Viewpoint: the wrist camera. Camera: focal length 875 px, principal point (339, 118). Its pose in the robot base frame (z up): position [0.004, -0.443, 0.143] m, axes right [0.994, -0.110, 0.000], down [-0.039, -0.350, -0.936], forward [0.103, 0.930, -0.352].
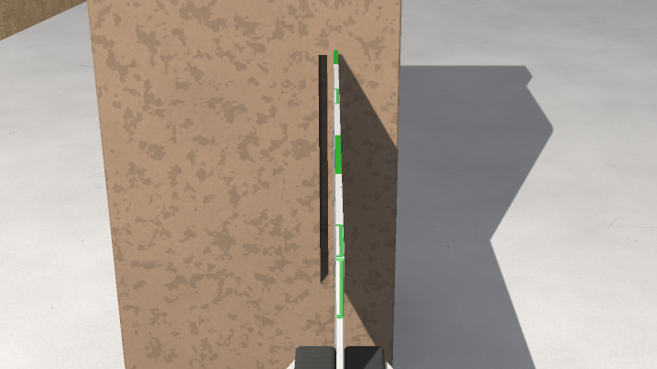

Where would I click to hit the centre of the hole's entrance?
(323, 175)

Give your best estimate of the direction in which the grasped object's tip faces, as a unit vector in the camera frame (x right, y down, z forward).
[-0.01, -0.35, 0.94]

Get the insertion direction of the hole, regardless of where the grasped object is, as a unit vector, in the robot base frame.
[0.10, 0.99, 0.00]

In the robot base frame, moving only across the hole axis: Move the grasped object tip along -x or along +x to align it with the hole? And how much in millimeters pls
2.7 mm -x

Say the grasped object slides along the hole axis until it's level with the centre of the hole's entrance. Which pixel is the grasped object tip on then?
(335, 166)

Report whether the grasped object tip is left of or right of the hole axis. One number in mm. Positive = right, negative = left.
2.7

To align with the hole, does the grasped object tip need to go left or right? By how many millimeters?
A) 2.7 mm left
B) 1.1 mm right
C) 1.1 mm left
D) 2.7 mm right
A

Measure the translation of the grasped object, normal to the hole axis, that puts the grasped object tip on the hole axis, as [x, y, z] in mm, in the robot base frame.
[-2.7, 0.3, -2.1]

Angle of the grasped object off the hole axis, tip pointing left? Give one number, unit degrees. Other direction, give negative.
0

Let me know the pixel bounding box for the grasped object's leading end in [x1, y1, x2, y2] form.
[333, 56, 338, 272]

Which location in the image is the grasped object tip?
(335, 169)

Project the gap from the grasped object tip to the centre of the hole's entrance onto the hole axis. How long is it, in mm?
1.7 mm

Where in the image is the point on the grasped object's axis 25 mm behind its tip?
(336, 223)

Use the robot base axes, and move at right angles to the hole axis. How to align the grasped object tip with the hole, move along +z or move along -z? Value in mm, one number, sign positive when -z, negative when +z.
2.1

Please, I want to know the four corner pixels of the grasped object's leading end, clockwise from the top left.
(333, 56), (337, 56), (338, 272), (334, 272)

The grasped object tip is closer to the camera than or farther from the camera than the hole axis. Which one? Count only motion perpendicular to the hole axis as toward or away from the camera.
closer
